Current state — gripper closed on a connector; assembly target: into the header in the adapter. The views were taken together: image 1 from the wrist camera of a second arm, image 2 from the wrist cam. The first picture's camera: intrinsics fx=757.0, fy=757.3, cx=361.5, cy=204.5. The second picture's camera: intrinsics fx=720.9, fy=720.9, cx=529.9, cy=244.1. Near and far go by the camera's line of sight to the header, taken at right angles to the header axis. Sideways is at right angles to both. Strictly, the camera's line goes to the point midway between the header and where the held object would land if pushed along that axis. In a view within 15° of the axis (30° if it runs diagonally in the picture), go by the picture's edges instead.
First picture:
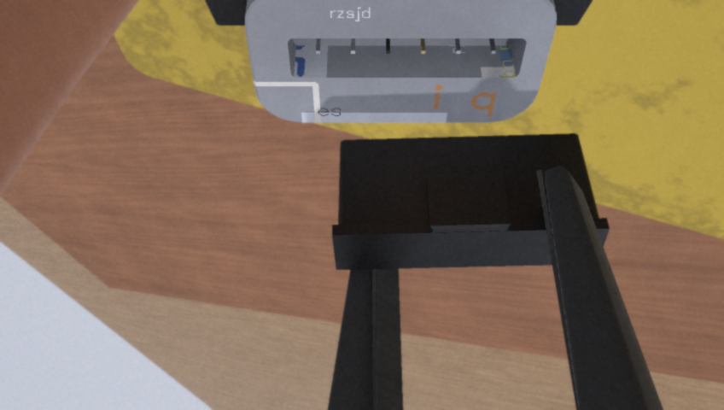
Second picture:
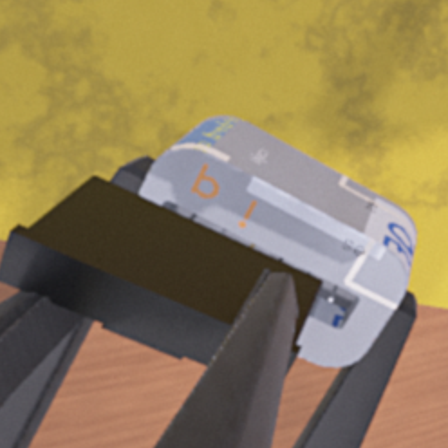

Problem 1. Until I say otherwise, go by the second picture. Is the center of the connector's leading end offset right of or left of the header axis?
left
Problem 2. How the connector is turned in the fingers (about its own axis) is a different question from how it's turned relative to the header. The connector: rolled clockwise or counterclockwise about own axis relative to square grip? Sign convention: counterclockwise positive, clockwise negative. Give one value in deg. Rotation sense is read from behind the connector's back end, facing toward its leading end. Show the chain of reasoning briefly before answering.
Across its leading end, its midline runs from (85, 193) to (315, 297)
Square in the fingers, that would run from (86, 247) to (323, 248)
So it's rolled about 31° clockwise
So: -31
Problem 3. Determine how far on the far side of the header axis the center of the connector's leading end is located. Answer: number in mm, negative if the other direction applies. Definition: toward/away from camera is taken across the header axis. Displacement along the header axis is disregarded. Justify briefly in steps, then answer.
The second picture: leading end at (205, 247), header at (257, 268)
The first picture: leading end at (457, 153), header at (406, 58)
Let g be the gap along the axis, d the offset away from the second picture's camera, and s the offset to the right in the second picture
s ≈ -9.2 mm
In the second picture it looks 0.9 mm out along the axis: 0.54 g + 0.84 d + 0.05 s = 0.9
In the first picture it looks 16.0 mm out along the axis: 0.7 g - 0.71 d - 0.12 s = 16.0
Solving: g = 13.9 mm, d = -7.3 mm
So: -7.3
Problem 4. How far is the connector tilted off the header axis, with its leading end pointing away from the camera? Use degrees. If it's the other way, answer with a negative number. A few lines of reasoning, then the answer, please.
If it were straight, the connector would be seen about 33° from end-on
It's seen about 37° from end-on
Its back end leans 37 - 33 = 4° farther from the camera, so its leading end points closer to the camera
So: -4
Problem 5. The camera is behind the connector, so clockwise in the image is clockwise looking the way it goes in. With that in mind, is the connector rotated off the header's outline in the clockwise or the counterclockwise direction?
It's rotated off in the counterclockwise direction.
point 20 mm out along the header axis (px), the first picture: (410, 150)
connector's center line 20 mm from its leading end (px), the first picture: (467, 249)
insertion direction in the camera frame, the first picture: [0.00, -0.82, 0.57]
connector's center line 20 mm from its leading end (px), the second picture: (152, 318)
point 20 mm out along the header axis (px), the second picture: (223, 325)
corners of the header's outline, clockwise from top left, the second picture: (164, 198), (362, 297), (340, 331), (146, 237)
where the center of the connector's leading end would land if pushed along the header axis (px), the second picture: (232, 213)
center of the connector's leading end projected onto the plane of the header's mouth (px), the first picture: (451, 91)
